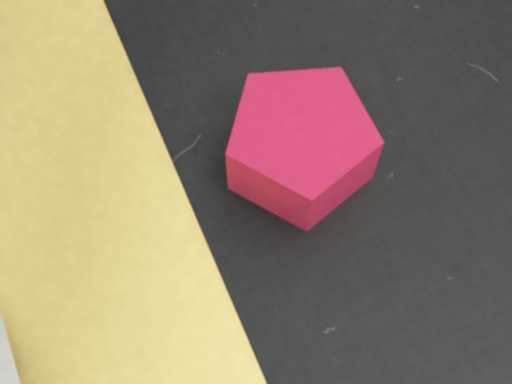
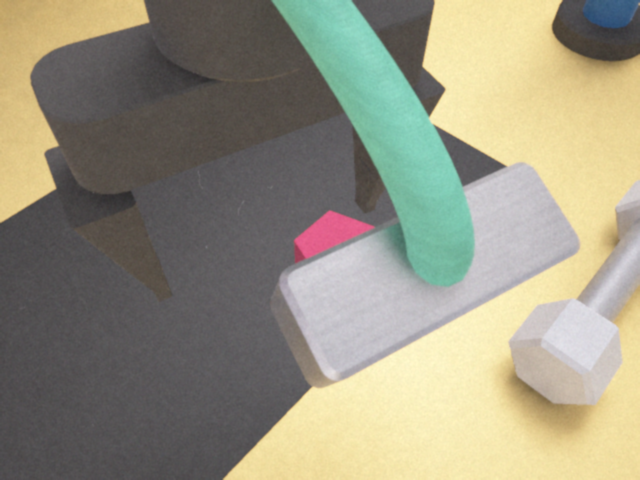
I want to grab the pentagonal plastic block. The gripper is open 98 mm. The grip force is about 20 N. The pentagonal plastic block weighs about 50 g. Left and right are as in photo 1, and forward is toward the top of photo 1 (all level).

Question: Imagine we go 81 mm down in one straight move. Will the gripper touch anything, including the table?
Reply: No
